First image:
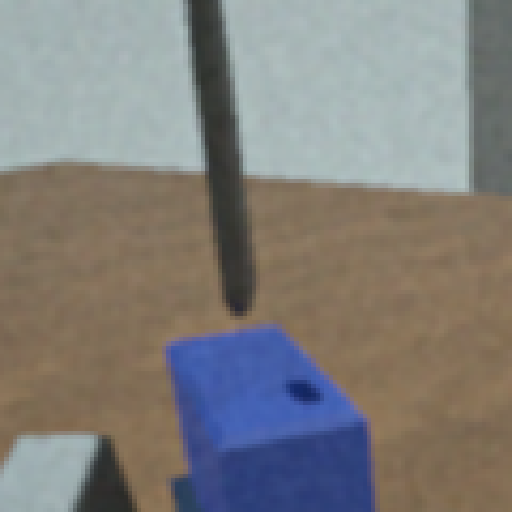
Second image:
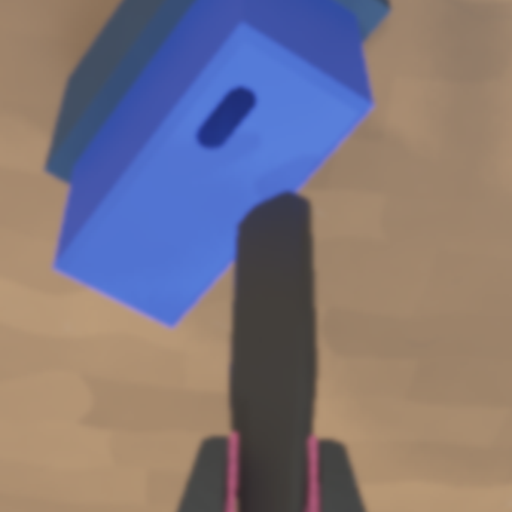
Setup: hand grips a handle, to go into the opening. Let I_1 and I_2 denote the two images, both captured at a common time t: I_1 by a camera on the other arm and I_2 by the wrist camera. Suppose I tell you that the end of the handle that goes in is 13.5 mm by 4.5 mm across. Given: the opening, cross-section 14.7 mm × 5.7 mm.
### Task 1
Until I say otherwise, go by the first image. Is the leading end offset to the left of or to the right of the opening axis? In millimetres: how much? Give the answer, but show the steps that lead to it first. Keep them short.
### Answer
Leading end at [242, 312], opening at [303, 391]
Gap along the axis ≈ 17.4 mm
Pushed straight in, it lands at [255, 400]
Its miss has a component of 48.5 px to the left
Scale that way ≈ 5.13 px/mm
Offset = 48.5 / 5.13 = 9.5 mm
=> Left, 9.5 mm
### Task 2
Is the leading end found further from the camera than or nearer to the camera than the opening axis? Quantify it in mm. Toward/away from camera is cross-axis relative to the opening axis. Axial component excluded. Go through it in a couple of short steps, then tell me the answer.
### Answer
The first image: leading end at [242, 312], opening at [303, 391]
The second image: leading end at [273, 203], opening at [225, 118]
Let g be the gap along the axis, d the offset away from the first image's camera, and s the offset to the right in the first image
s ≈ -9.4 mm
In the first image it looks 15.5 mm out along the axis: 0.94 g + 0.34 d + 0.01 s = 15.5
In the second image it looks 8.2 mm across the axis (right is positive): -0.7 d - 0.71 s = 8.2
Solving: g = 17.4 mm, d = -2.2 mm
=> Nearer, 2.2 mm
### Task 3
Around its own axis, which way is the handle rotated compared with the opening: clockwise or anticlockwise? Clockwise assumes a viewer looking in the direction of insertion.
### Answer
Clockwise
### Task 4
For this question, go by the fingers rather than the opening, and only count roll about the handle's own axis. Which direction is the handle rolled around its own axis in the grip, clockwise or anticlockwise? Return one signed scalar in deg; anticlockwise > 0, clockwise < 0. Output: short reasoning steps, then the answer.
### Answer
Across its leading end, its midline runs from [235, 312] to [249, 312]
Square in the fingers, that would run from [237, 311] to [248, 313]
So it's rolled about 32° anticlockwise
=> 32
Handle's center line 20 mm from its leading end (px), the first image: [228, 198]
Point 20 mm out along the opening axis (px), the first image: [291, 290]
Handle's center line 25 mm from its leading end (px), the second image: [273, 305]
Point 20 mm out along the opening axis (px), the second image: [224, 186]
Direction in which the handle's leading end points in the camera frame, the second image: [0.03, -0.64, 0.77]
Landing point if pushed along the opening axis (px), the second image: [271, 144]
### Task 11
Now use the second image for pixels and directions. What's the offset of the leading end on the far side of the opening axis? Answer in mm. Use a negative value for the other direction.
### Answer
5.5
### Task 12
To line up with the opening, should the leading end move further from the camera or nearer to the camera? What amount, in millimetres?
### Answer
Nearer, 5.5 mm
